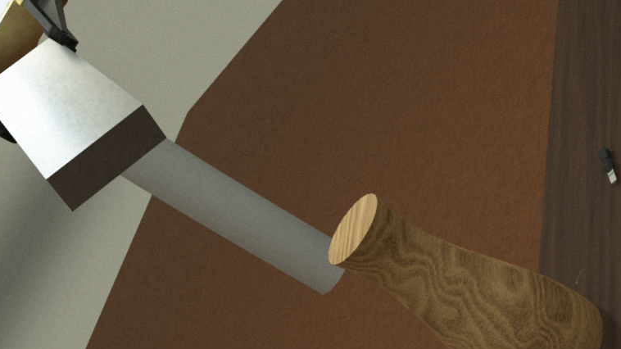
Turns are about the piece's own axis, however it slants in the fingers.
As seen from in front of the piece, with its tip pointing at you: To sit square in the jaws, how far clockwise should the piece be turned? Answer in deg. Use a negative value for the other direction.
-22.5
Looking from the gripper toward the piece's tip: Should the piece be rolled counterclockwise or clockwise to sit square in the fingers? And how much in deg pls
Clockwise, 22.5°
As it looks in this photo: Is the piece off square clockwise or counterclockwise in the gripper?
Clockwise
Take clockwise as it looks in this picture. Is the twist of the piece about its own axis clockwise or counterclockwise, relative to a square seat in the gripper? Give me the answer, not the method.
Clockwise
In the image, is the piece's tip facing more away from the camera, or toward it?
Toward
